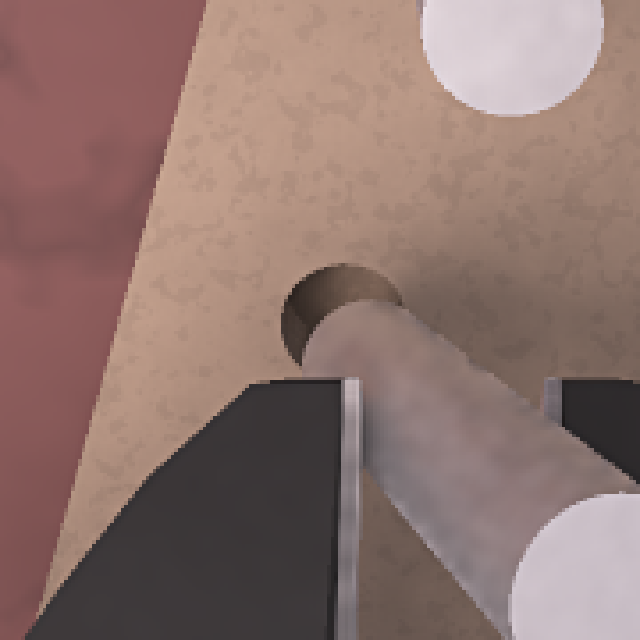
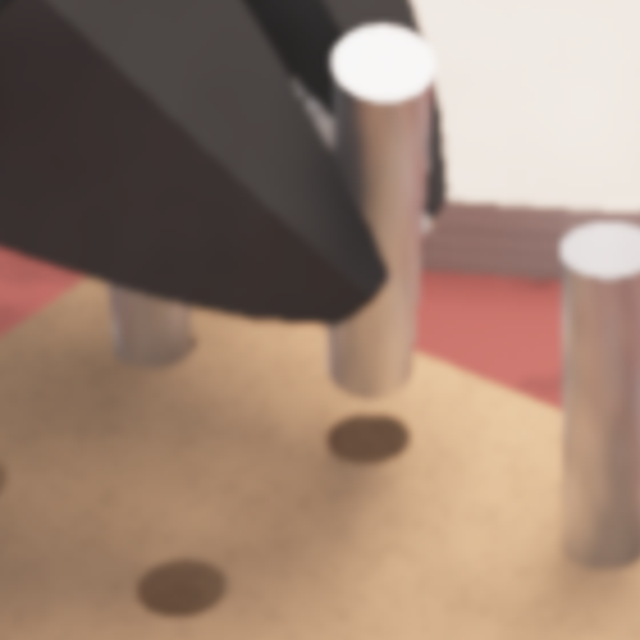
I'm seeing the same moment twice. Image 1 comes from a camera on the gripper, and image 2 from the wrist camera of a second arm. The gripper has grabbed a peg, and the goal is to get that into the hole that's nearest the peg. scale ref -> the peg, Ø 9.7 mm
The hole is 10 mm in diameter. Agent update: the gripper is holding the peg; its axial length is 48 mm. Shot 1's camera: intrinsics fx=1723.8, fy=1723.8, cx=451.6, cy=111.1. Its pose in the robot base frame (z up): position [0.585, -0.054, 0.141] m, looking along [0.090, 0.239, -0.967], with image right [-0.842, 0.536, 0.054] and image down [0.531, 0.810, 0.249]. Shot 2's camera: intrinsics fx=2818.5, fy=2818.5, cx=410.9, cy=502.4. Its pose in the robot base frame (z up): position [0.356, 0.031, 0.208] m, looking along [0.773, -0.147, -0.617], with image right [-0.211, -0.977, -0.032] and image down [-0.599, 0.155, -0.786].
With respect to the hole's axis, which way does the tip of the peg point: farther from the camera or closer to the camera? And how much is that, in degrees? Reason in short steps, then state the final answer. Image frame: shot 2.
Tip at (369, 366)
30 mm back along its center line: (378, 183)
If it were straight, that would be at (358, 134)
The difference has a component of 40.6 px closer to the camera
At about 4.98 px/mm, that's 40.6 / 4.98 = 8.2 mm
Its rear end leans asin(8.2 / 30) = 16° that way, so its tip points farther from the camera
So: 16 degrees farther

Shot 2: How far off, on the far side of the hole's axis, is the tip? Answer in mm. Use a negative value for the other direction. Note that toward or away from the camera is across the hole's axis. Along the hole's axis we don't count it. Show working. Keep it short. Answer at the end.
Shot 2: tip at (369, 366), hole at (368, 438)
Shot 1: tip at (368, 366), hole at (344, 323)
Let g be the gap along the axis, d the offset away from shot 2's camera, and s the offset to the right in shot 2
s ≈ 0.5 mm
In shot 2 it looks 8.1 mm out along the axis: 0.8 g + 0.6 d = 8.1
In shot 1 it looks 1.8 mm across the axis (right is positive): -0.91 d - 0.42 s = 1.8
Solving: g = 11.8 mm, d = -2.2 mm
So: -2.2

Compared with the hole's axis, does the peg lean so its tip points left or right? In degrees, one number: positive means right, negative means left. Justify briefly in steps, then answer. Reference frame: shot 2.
Tip at (369, 366)
30 mm back along its center line: (378, 183)
If it were straight, that would be at (358, 134)
The difference has a component of 17.6 px right
At about 9.56 px/mm, that's 17.6 / 9.56 = 1.8 mm
Its rear end leans asin(1.8 / 30) = 3° that way, so its tip points left
So: -3

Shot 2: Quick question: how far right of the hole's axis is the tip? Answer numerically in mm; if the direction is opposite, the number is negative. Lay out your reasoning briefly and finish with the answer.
Tip at (369, 366), hole at (368, 438)
Gap along the axis ≈ 11.7 mm
Pushed straight in, it lands at (374, 449)
Its miss has a component of 4.7 px right
Scale that way ≈ 8.69 px/mm
Offset = 4.7 / 8.69 = 0.5 mm
So: 0.5
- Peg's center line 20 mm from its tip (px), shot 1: (444, 439)
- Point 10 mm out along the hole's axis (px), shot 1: (343, 374)
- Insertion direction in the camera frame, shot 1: [-0.05, -0.25, 0.97]
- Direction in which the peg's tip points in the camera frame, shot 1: [-0.28, -0.08, 0.96]
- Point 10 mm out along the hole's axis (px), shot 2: (365, 367)
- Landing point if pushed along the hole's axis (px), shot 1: (367, 307)
